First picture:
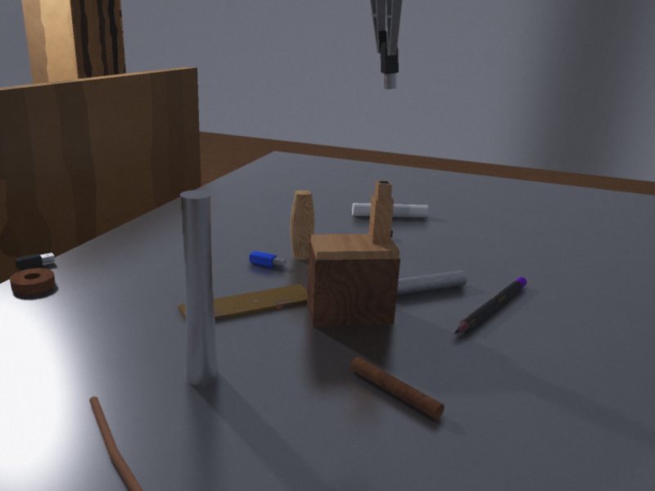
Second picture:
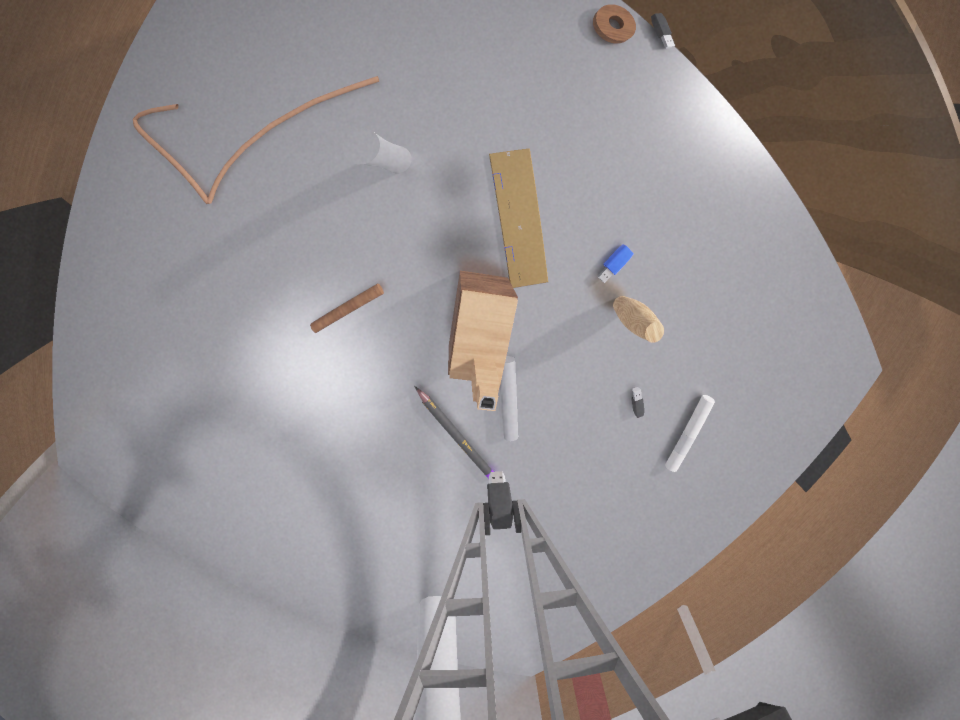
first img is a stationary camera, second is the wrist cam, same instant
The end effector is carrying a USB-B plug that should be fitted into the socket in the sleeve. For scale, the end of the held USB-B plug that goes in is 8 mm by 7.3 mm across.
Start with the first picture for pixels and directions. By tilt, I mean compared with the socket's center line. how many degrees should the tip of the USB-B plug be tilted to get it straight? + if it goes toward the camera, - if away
+5°
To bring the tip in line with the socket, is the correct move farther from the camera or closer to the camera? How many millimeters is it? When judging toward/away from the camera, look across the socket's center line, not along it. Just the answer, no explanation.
2.1 mm farther
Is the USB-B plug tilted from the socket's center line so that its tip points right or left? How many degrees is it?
6 deg right
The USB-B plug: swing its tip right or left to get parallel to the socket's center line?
left
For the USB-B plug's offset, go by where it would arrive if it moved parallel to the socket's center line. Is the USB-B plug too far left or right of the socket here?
left
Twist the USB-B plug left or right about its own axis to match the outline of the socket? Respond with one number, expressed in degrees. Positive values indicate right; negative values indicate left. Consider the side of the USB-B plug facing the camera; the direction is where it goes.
-13
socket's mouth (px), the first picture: (383, 182)
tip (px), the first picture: (389, 88)
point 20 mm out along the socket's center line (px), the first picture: (385, 158)
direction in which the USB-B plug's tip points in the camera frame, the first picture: [0.06, 0.90, 0.42]
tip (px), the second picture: (496, 477)
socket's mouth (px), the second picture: (487, 402)
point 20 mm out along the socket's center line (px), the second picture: (490, 419)
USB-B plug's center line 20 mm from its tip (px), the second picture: (499, 501)
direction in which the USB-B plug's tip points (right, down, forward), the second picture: [-0.03, -0.30, 0.95]
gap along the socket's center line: 76.3 mm
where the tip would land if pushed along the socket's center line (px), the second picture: (485, 400)
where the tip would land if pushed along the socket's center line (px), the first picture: (382, 182)
